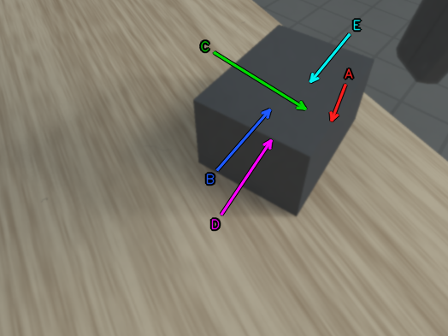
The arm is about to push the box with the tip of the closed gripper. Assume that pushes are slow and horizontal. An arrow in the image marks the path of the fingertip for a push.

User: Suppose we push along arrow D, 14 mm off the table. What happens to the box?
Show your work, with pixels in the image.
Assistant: The push goes from (221, 214) to (270, 140).
In the image, it goes mostly up.
The center of mass is at (286, 110). Projected to the push's height, it's at (285, 120).
The push's line passes through the center of mass.
Pushing up, through the center of mass, slides it with almost no turn.
Answer: It slides along with almost no turn.
